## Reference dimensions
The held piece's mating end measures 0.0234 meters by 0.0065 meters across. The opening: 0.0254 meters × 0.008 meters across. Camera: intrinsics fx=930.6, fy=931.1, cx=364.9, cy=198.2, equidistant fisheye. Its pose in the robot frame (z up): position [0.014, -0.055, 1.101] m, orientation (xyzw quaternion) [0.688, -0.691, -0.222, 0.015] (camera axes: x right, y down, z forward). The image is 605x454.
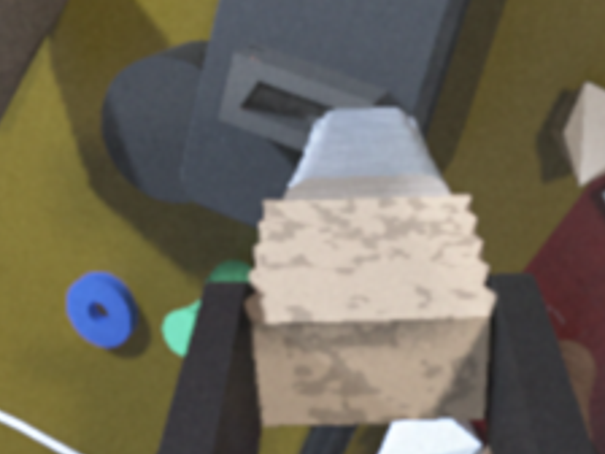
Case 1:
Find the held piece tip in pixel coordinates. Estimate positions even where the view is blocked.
(365, 133)
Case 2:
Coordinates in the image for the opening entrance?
(293, 111)
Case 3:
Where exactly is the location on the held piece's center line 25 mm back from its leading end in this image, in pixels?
(367, 188)
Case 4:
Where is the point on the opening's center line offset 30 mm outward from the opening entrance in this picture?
(237, 149)
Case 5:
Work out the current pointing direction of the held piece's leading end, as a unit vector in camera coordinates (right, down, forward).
[-0.01, -0.44, 0.90]
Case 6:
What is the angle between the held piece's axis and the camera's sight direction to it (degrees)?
22
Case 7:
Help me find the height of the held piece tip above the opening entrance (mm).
21.4
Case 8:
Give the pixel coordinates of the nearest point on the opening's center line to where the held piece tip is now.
(255, 137)
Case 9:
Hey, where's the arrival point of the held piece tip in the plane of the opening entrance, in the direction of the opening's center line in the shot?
(394, 106)
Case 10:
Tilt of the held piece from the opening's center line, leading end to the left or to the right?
Left
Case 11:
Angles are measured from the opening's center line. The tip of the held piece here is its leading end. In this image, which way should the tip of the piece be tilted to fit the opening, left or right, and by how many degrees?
Right, 17 degrees
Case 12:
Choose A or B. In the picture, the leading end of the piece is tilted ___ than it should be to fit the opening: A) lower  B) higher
B
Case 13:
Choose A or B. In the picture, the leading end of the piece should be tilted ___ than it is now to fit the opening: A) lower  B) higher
A
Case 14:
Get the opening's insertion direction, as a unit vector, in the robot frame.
[0.00, 0.00, -1.00]
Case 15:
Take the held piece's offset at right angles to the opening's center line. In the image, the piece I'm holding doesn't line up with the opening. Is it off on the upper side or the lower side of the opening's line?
upper
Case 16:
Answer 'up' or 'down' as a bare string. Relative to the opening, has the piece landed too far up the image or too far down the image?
up
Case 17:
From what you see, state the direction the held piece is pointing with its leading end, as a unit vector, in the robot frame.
[0.12, 0.29, -0.95]
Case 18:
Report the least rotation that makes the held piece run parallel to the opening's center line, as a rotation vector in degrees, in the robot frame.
[-17, 7, 0]
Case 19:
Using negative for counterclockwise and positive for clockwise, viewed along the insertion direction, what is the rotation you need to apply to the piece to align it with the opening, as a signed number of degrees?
+17°
